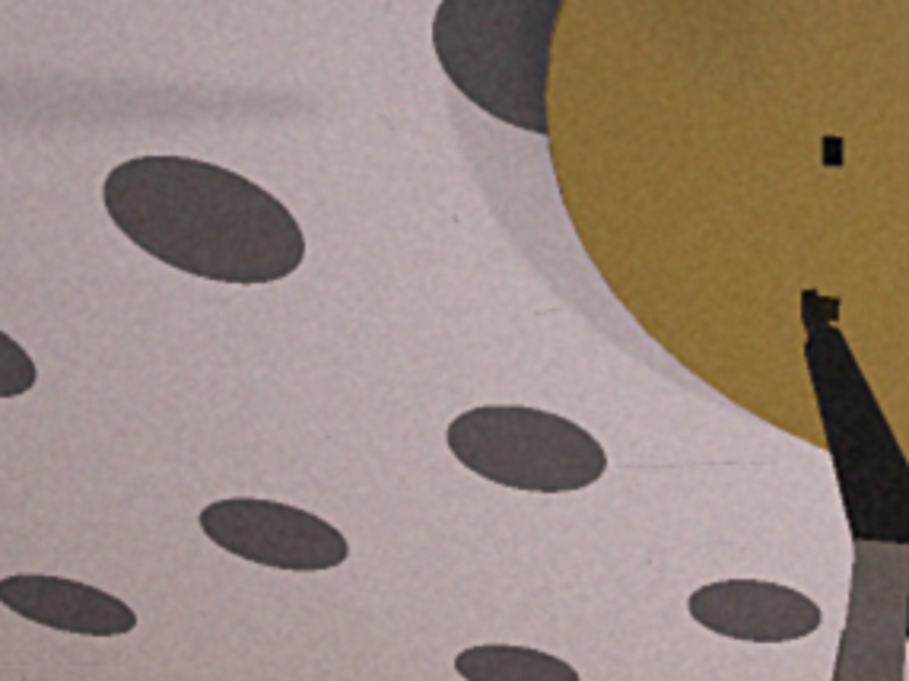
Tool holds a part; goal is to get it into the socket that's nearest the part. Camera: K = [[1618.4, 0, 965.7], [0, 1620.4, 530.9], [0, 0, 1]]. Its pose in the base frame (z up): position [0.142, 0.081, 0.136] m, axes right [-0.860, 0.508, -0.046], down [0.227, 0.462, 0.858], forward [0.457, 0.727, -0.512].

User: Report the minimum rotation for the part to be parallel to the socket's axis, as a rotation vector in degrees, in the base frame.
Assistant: [6, 20, 0]
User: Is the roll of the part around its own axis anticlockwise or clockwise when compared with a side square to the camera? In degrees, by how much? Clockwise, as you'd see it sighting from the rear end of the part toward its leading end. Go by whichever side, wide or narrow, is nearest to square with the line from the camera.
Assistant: Unclear from this view: somewhere between 21.0° clockwise and 9.0° anticlockwise. A closer look or another angle would help.
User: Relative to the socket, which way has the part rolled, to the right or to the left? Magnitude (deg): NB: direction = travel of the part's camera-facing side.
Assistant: Can't tell exactly from this view: probably between 9.0° left and 20.0° right. A closer look or another angle would help.
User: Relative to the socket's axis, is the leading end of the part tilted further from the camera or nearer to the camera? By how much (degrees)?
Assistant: Further, 8.6°
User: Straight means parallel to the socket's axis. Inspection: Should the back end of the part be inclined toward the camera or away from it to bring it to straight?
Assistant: The back end should be inclined 8.6° away from the camera.
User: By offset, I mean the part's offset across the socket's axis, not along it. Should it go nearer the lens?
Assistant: No
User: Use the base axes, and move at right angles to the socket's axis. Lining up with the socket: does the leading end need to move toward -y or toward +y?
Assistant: +y
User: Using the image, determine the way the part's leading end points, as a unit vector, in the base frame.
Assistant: [0.35, -0.11, -0.93]
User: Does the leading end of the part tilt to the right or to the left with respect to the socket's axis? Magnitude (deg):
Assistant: Left, 19.6°
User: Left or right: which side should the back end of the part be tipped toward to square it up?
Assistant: Left
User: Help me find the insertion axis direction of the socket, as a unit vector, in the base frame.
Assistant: [0.00, 0.00, -1.00]
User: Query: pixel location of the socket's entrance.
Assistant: x=832, y=151
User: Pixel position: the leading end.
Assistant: x=808, y=302
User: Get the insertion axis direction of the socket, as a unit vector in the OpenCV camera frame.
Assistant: [0.05, -0.86, 0.51]
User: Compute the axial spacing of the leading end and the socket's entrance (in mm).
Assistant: 23.3 mm
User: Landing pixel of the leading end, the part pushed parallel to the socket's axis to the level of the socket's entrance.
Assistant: x=828, y=138
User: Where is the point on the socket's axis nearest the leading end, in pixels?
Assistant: x=813, y=315
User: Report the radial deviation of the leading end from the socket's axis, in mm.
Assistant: 2.0 mm
